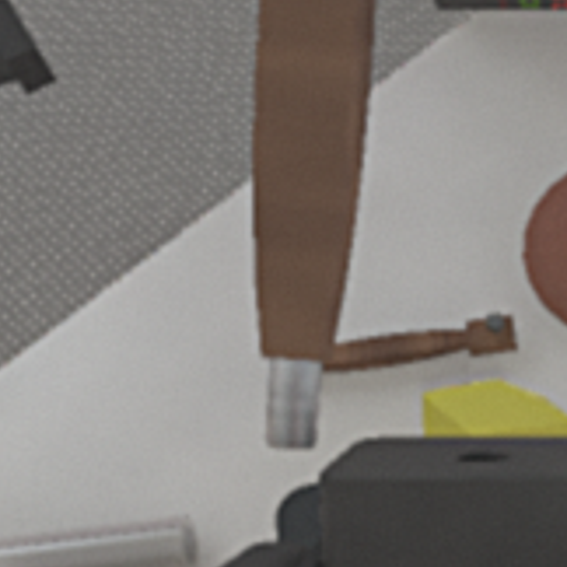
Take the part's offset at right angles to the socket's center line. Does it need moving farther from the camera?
No.

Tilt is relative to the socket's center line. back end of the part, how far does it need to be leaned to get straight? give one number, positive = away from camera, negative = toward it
-6.6°

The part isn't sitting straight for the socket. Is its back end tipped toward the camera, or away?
Away

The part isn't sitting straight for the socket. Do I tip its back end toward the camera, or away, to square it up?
Toward

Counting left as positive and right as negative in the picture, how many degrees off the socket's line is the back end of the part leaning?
-5.6°

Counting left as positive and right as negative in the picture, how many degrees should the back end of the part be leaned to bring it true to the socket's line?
5.6°

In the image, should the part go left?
No

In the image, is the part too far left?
Yes
